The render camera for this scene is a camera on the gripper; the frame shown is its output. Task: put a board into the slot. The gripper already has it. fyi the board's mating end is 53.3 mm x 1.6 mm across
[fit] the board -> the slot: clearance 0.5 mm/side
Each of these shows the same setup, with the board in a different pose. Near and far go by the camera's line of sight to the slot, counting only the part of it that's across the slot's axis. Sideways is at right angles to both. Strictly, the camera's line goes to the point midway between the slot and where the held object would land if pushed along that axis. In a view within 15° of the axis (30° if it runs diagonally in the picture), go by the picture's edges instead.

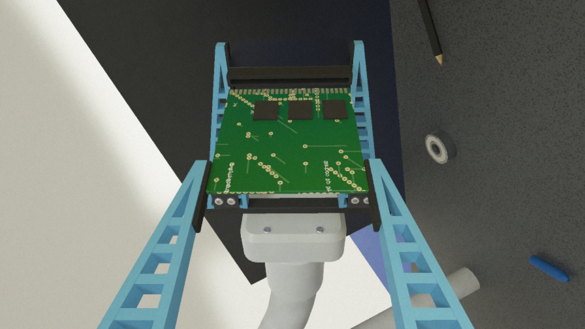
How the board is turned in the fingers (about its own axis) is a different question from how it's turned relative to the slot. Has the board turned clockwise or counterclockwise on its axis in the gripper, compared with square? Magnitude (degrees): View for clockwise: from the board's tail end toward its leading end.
0°
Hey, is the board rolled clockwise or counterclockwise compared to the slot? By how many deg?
0°
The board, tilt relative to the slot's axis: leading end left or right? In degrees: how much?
0°
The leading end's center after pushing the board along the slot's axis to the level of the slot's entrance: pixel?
(289, 80)

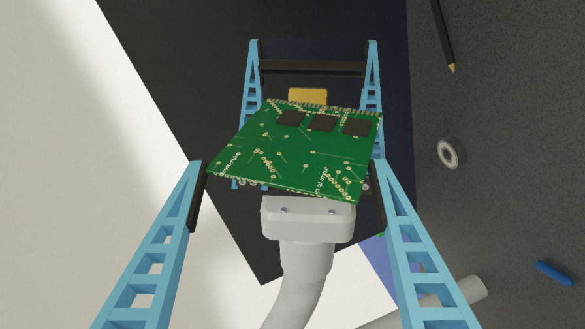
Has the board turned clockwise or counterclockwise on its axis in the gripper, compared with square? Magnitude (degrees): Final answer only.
counterclockwise, 1°
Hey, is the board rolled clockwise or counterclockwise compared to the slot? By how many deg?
counterclockwise, 3°
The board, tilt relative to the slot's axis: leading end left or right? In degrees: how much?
right, 15°
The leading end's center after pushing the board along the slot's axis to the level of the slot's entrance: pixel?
(322, 66)

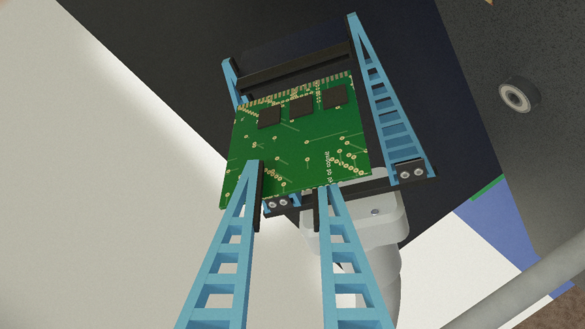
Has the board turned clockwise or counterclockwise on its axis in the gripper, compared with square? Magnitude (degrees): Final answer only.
counterclockwise, 20°
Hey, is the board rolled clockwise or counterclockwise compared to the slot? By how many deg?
0°
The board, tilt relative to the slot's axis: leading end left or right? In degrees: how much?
0°
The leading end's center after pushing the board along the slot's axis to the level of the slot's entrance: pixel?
(291, 74)

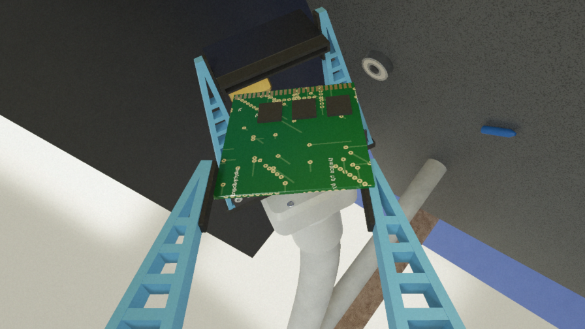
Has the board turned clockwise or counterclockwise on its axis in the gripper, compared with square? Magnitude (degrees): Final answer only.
counterclockwise, 6°
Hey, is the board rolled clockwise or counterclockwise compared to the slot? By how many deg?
clockwise, 3°
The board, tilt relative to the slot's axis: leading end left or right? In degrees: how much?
right, 19°
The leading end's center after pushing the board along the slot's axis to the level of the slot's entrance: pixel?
(276, 64)

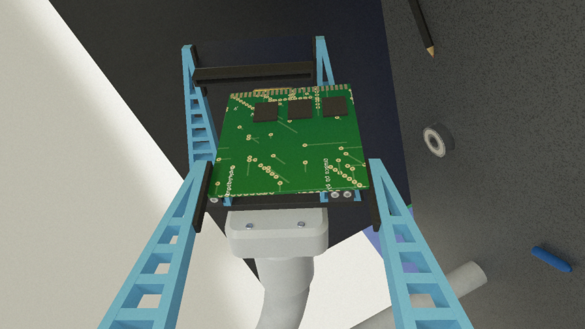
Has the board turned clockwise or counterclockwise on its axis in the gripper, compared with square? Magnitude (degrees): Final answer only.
counterclockwise, 5°
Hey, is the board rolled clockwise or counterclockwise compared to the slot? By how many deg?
counterclockwise, 2°
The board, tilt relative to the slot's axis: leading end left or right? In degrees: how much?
0°
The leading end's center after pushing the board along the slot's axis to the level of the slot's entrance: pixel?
(289, 75)

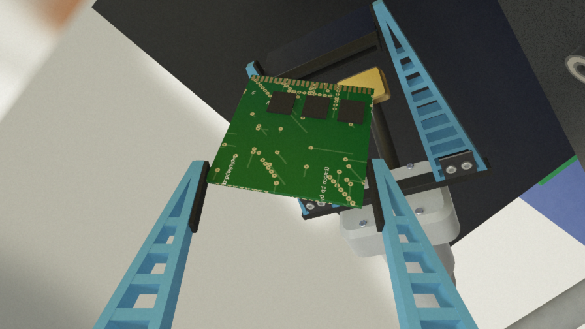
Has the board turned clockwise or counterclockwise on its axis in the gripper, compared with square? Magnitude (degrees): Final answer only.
counterclockwise, 1°
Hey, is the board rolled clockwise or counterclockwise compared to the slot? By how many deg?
clockwise, 28°
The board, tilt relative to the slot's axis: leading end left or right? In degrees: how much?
right, 9°
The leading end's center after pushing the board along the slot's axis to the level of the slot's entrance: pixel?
(311, 73)

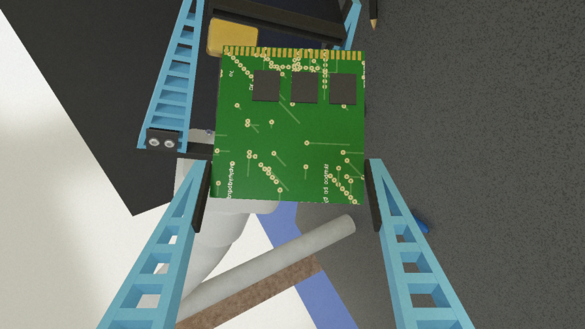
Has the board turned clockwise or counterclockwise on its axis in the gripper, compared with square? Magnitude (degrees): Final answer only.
clockwise, 1°
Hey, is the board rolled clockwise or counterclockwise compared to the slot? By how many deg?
counterclockwise, 20°
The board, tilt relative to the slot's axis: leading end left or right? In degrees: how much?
right, 9°
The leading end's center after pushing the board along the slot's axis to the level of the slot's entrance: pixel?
(290, 23)

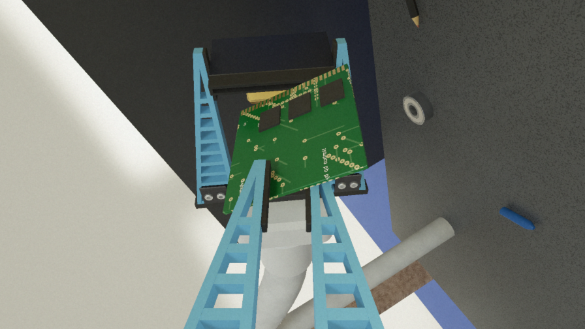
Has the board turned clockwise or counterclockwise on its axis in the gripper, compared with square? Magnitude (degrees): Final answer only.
counterclockwise, 27°
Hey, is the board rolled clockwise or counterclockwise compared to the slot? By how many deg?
counterclockwise, 27°
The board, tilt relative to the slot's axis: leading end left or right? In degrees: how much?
right, 5°
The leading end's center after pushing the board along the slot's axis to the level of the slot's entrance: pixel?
(290, 85)
